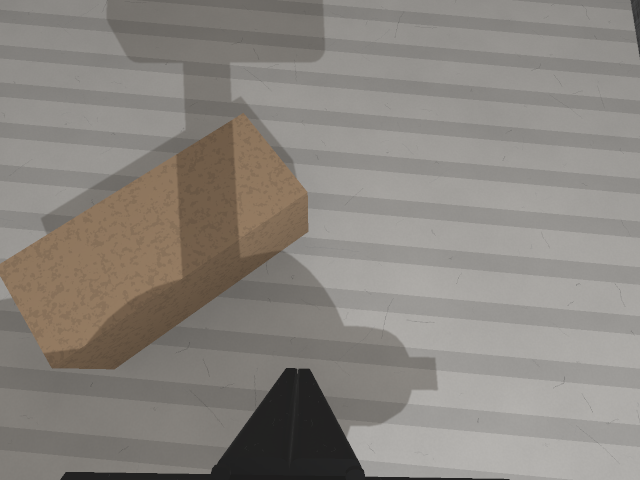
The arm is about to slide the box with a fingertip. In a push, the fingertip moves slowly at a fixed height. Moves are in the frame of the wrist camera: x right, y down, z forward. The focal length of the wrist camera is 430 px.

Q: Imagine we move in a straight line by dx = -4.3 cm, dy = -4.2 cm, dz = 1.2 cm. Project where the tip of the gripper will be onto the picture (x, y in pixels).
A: (197, 267)

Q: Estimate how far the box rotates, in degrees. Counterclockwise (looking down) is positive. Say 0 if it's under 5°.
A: 0
